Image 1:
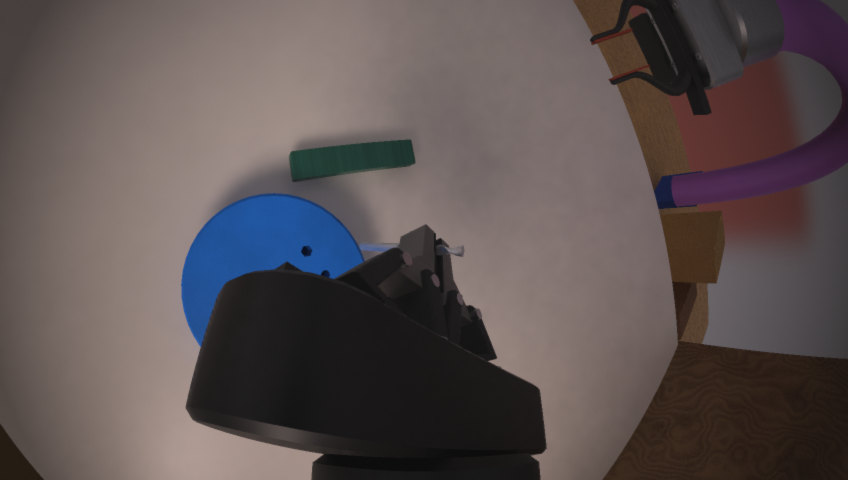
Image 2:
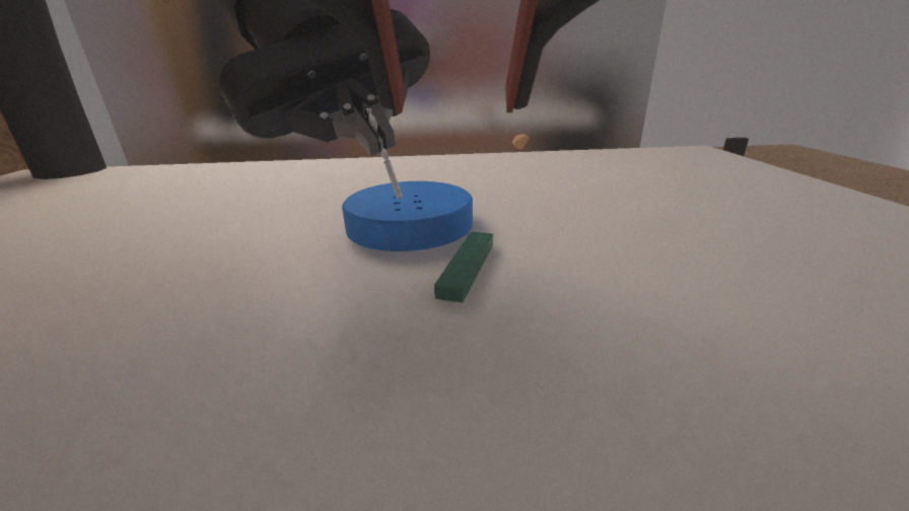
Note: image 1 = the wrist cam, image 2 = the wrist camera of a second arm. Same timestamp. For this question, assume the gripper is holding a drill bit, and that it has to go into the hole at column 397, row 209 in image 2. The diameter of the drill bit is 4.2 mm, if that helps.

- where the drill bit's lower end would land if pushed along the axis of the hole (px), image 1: (353, 246)
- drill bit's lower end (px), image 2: (399, 197)
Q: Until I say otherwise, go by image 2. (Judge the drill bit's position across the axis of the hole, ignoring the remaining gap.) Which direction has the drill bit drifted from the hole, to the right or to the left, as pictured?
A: It has drifted to the right.
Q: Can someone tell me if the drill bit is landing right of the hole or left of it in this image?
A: It's landing right of it.
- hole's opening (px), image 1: (325, 274)
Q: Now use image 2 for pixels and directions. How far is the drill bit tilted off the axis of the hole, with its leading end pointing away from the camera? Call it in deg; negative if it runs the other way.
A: +14
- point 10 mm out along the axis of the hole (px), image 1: (329, 276)
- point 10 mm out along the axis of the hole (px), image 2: (396, 196)
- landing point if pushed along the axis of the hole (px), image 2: (401, 219)
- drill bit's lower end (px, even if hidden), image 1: (362, 246)
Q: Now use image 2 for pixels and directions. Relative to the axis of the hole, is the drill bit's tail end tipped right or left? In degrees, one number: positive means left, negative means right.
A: +13
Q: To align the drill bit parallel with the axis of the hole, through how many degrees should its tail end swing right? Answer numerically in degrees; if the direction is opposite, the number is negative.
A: +13
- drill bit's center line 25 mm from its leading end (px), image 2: (388, 164)
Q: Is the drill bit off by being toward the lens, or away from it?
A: Toward the lens, 21.5 mm.
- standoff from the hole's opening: 16.3 mm
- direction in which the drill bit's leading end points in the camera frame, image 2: [0.20, 0.73, 0.65]
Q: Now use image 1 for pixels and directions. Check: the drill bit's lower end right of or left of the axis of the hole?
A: right
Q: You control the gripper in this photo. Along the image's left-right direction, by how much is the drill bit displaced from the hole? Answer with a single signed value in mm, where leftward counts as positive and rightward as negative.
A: -15.4 mm
